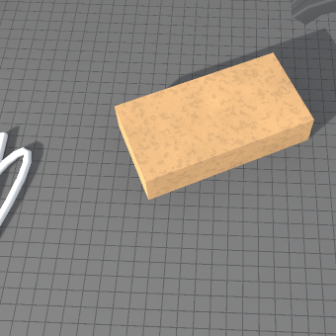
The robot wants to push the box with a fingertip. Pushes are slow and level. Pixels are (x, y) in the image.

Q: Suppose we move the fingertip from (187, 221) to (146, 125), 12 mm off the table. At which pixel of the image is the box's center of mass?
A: (213, 123)

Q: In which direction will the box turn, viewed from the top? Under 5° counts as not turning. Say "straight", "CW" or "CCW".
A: CW
